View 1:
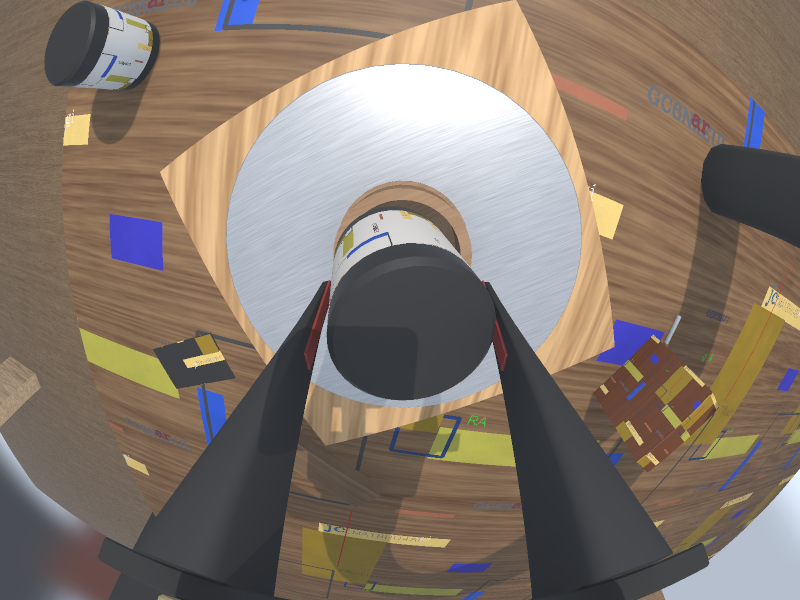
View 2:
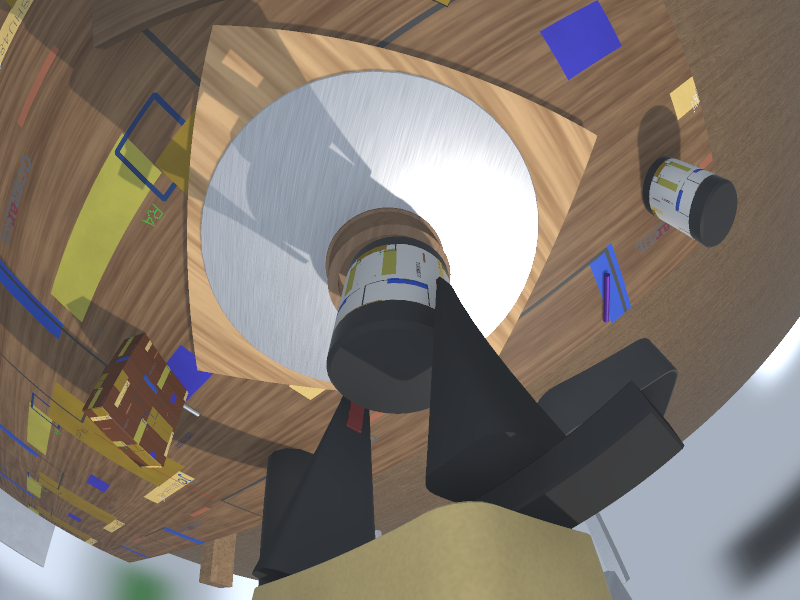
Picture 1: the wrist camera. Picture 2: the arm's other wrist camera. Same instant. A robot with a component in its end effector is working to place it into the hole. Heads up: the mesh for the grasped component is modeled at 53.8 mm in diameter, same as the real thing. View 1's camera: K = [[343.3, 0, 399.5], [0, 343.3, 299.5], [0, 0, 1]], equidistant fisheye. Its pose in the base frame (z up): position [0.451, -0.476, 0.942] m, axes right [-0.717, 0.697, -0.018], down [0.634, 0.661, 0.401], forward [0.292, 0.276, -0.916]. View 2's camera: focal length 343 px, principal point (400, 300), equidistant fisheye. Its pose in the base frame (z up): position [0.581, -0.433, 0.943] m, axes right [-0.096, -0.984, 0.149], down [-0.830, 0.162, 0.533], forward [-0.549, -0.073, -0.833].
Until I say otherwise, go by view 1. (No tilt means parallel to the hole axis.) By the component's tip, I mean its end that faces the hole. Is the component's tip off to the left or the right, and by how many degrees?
The left, 9°
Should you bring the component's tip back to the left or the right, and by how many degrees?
The right, 9°
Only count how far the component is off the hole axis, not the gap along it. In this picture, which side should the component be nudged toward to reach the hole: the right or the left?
It should be nudged toward the right.
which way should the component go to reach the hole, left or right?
right
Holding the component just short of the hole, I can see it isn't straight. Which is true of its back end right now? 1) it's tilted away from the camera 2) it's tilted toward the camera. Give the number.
1
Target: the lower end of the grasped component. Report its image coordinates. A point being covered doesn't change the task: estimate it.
(390, 260)
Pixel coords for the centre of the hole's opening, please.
(402, 258)
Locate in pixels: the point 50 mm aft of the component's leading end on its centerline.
(406, 313)
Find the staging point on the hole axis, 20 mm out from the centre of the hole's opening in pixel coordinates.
(401, 271)
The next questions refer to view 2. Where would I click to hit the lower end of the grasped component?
(397, 280)
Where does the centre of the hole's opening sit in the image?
(390, 283)
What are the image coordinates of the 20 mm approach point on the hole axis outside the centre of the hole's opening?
(395, 303)
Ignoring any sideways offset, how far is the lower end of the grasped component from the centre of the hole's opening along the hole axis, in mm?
4.5 mm
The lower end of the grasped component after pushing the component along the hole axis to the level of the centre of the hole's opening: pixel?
(396, 276)
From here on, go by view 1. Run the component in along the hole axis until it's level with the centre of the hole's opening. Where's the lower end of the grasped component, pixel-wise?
(391, 257)
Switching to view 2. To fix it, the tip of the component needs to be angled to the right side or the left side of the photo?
It needs to be angled to the left side.
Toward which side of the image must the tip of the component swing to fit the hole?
Left
